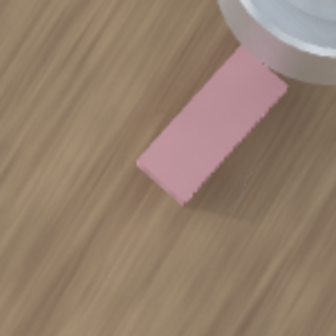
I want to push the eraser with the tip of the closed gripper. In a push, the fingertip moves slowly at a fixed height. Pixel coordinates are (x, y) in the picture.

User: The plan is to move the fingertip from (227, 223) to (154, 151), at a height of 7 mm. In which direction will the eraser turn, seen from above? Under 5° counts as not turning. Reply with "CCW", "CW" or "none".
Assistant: CW
